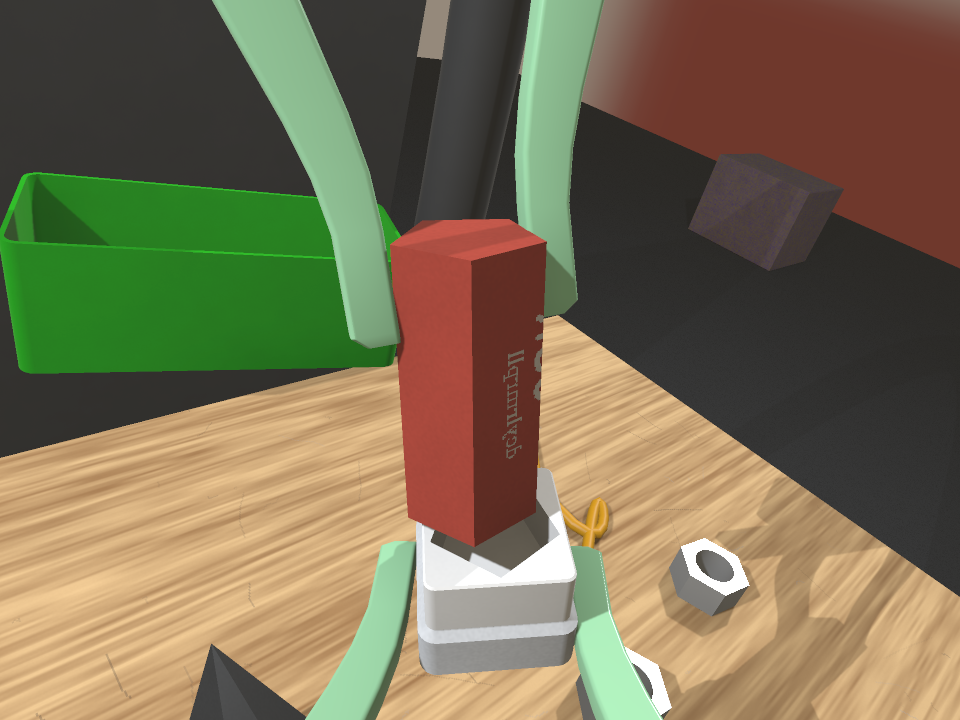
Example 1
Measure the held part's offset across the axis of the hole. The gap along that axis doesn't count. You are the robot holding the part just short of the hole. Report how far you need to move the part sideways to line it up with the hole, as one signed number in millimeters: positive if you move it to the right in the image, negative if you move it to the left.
+4.3 mm
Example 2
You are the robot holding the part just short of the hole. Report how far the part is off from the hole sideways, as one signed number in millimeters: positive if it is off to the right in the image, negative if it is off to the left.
-4.3 mm
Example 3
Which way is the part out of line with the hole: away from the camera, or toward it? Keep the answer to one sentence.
It is out of line away from the camera.
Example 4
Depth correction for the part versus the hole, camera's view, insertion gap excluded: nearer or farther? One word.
nearer
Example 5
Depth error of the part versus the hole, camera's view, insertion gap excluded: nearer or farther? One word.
farther
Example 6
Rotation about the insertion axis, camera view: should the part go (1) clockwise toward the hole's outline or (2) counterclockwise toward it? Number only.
2
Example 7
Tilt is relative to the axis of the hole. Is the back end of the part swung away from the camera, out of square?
Yes
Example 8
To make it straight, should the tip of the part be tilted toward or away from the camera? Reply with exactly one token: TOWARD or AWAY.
AWAY
